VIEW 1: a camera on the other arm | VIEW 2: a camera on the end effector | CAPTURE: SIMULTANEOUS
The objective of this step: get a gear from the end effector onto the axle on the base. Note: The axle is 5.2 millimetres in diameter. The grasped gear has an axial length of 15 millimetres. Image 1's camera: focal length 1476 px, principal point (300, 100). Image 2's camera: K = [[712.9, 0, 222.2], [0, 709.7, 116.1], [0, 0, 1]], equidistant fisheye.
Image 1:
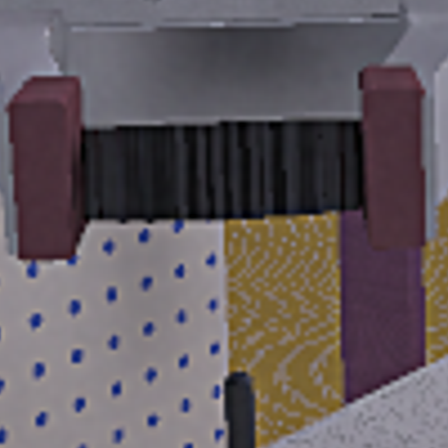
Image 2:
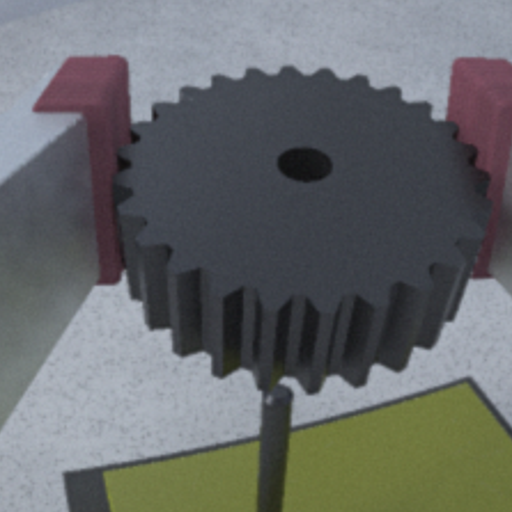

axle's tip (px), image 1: (238, 375)
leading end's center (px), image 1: (225, 213)
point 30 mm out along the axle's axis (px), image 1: (232, 205)
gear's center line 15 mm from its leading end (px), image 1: (221, 124)
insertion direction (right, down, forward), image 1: [0.03, 0.99, 0.17]
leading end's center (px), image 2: (296, 249)
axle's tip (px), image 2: (277, 390)
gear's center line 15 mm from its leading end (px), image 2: (304, 165)
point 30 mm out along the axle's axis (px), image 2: (286, 239)
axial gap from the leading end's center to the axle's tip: 28.6 mm
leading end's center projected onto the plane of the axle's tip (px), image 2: (286, 392)
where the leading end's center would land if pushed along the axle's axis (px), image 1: (231, 374)
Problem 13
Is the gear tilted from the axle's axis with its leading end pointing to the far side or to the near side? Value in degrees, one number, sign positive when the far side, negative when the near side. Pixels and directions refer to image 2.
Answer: 11
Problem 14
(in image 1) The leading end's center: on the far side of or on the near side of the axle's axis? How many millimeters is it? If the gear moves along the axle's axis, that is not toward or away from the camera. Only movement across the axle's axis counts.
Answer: far side, 0.6 mm
